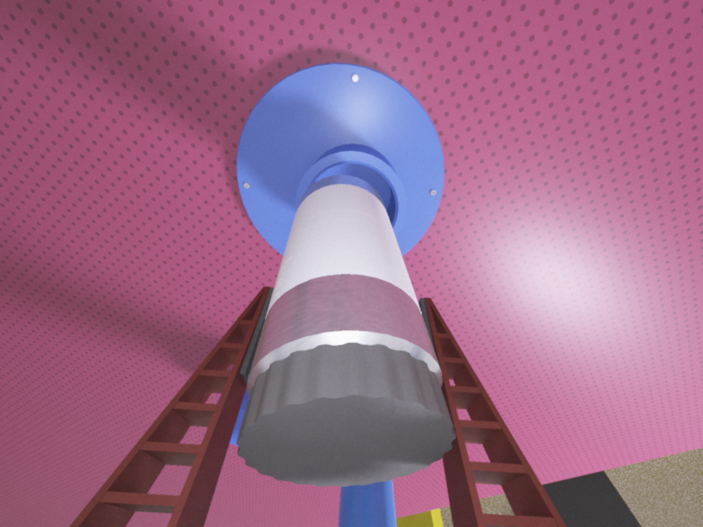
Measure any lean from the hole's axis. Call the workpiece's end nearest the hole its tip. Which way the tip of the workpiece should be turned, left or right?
It should be turned to the right.
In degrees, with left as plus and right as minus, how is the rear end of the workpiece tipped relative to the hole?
-5°
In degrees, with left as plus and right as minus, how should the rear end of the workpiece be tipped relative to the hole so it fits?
+5°
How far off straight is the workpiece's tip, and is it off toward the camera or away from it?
6°, toward the camera
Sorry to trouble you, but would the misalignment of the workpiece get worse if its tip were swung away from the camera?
No
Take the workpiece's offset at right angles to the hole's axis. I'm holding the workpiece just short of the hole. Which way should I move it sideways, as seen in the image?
Right.
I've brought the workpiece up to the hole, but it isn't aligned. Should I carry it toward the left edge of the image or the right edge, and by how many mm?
The right edge, 5 mm
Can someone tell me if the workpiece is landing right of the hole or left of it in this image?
It's landing left of it.
